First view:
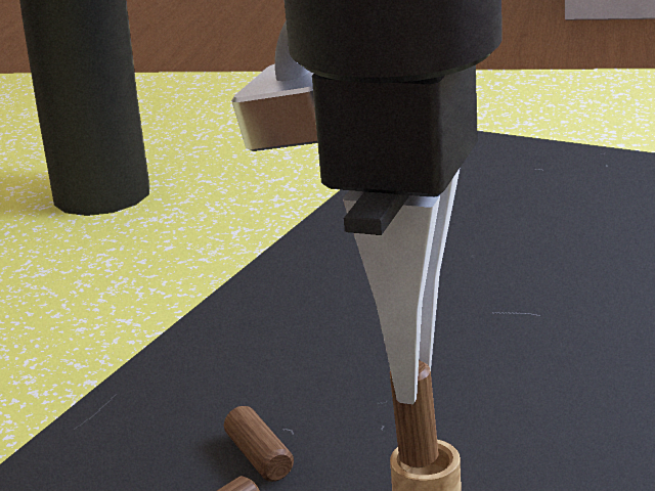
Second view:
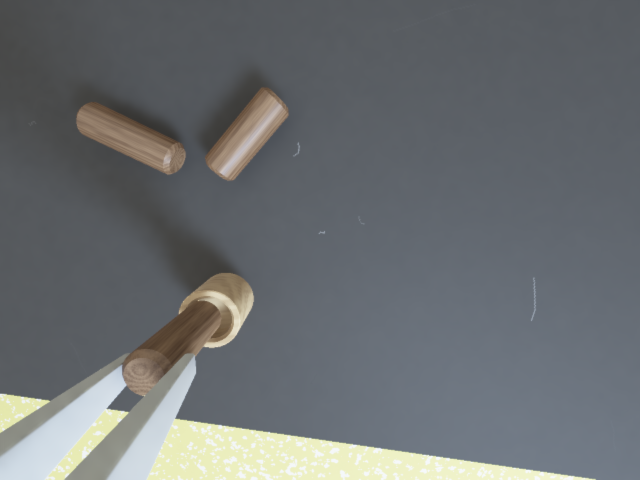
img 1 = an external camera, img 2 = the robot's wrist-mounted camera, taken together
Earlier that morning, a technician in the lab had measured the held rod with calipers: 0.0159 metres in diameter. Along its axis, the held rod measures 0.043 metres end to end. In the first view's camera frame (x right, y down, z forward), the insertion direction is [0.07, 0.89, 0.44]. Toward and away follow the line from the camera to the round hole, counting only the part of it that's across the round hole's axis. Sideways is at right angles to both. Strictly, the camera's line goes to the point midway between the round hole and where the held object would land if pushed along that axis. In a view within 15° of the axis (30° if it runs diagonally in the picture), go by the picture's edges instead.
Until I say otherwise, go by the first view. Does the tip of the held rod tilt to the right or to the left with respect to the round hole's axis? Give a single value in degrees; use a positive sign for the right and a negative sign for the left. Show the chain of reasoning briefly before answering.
Tip at (419, 458)
20 mm back along its center line: (414, 417)
If it were straight, that would be at (416, 417)
The difference has a component of 2.0 px to the left
At about 2.54 px/mm, that's 2.0 / 2.54 = 0.8 mm
Its tail end leans asin(0.8 / 20) = 2° that way, so its tip points to the right
Answer: 2
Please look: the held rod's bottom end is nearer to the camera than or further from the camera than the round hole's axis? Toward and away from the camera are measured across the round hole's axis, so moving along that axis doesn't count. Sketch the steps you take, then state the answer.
The first view: tip at (419, 458), round hole at (424, 458)
The second view: tip at (205, 315), round hole at (209, 319)
Let g be the gap along the axis, d the offset away from the first view's camera, and s the offset to the right in the first view
s ≈ -2.4 mm
In the first view it looks -0.1 mm out along the axis: 0.81 g + 0.59 d = -0.1
In the second view it looks -0.3 mm out along the axis: 0.56 g - 0.71 d + 0.44 s = -0.3
Solving: g = 0.4 mm, d = -0.7 mm
Answer: Nearer
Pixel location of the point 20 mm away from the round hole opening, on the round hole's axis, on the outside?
(422, 416)
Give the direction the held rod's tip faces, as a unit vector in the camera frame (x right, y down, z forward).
[0.11, 0.89, 0.43]
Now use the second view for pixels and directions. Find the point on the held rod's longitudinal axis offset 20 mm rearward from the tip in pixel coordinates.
(182, 338)
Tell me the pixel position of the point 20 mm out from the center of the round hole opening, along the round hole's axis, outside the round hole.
(188, 344)
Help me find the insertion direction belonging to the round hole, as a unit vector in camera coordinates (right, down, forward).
[0.00, -0.19, 0.98]
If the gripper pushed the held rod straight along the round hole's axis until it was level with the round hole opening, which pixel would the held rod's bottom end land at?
(205, 315)
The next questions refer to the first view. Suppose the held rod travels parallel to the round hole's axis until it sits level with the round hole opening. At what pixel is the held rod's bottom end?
(419, 459)
